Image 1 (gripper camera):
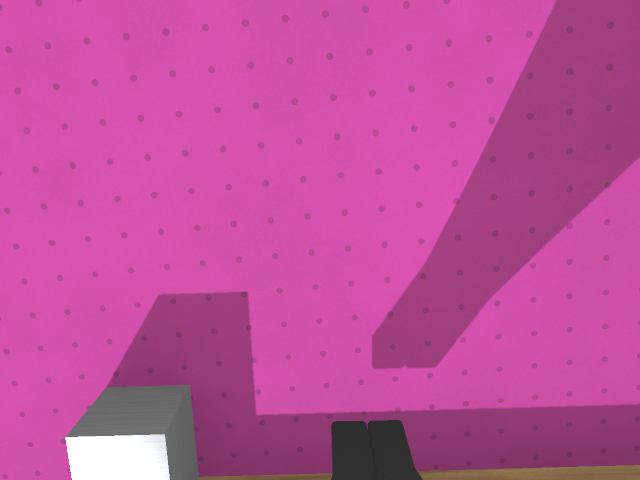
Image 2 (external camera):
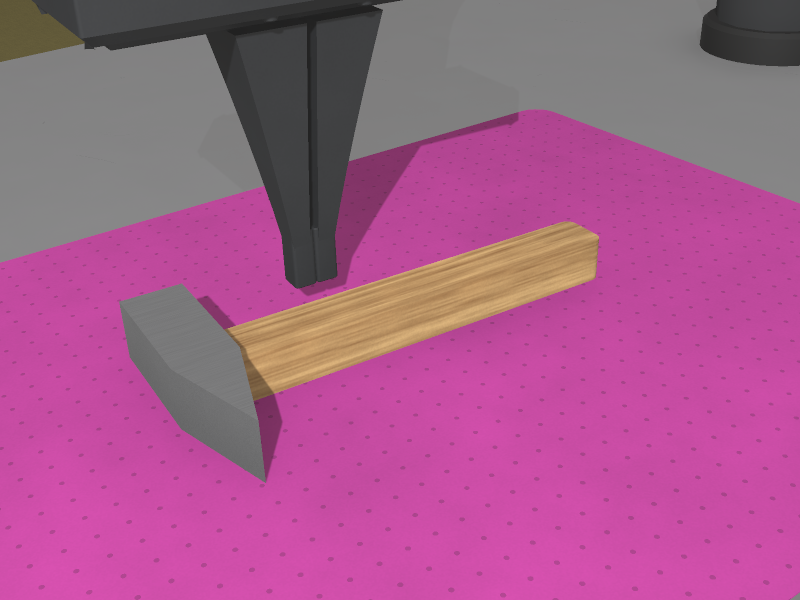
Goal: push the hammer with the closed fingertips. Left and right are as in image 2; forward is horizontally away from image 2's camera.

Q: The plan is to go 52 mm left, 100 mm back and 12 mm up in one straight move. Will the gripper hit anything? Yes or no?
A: Yes
